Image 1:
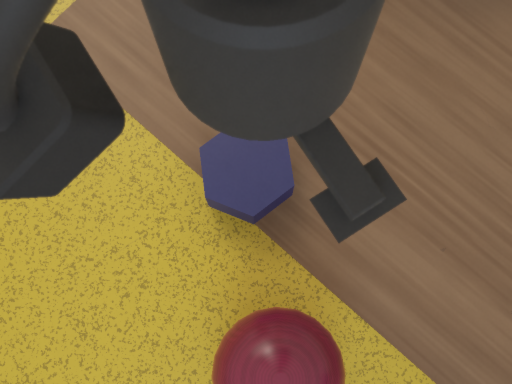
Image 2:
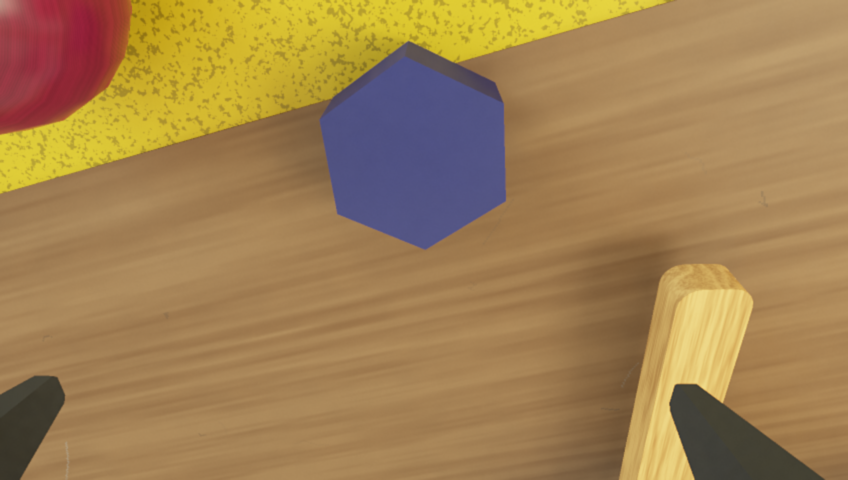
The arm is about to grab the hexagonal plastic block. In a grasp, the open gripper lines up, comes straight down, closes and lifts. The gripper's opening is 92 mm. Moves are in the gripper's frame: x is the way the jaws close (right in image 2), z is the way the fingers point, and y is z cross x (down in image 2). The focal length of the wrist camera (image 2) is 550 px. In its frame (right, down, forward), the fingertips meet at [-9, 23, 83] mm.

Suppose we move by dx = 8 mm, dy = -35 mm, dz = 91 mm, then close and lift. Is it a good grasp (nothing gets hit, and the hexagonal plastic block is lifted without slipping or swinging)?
No

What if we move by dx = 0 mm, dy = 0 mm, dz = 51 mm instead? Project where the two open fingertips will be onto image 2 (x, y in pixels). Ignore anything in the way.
[191, 228] and [588, 231]
